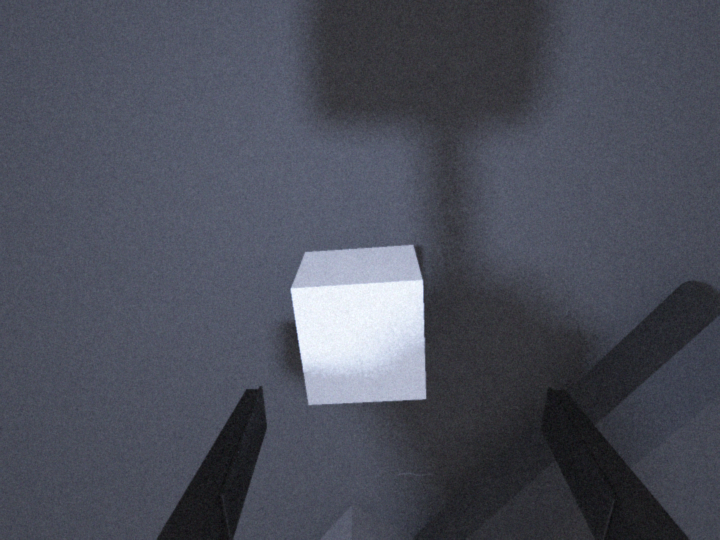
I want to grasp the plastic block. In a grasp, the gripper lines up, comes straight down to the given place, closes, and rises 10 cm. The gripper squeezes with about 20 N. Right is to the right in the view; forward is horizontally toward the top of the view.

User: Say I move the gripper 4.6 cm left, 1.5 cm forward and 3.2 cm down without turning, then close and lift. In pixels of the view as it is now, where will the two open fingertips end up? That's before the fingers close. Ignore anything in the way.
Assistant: (158, 316) and (394, 316)

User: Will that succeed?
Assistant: No.

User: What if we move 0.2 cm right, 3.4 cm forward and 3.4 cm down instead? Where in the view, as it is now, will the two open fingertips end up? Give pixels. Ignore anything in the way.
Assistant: (284, 268) and (530, 268)
